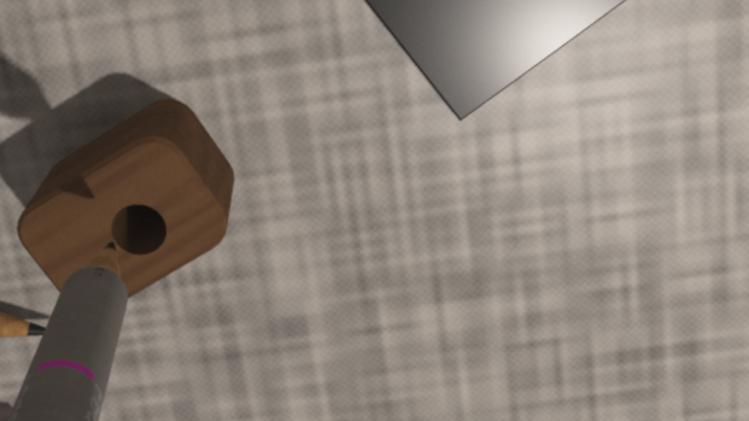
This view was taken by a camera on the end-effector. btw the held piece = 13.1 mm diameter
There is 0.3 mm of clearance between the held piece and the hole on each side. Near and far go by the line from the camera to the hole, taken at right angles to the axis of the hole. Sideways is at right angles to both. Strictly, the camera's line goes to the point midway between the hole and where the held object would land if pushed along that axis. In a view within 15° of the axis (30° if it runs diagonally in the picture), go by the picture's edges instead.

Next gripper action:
Swing the held piece's back end 5° further from the camera, pivoting on its leading end. Shift the held piece 5 mm to the right and 3 mm further from the camera. Then slide it straight in.

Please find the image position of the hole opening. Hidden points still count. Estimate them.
[139, 229]

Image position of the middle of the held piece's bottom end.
[111, 244]

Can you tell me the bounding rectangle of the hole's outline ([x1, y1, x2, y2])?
[111, 204, 166, 254]

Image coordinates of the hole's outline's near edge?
[148, 206]

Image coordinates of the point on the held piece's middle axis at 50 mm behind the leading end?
[76, 352]

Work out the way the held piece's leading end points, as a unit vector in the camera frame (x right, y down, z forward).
[-0.06, -0.23, 0.97]

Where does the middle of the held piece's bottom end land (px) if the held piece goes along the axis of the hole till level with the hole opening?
[125, 212]

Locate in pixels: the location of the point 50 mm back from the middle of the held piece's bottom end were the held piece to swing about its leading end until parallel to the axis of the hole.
[59, 370]
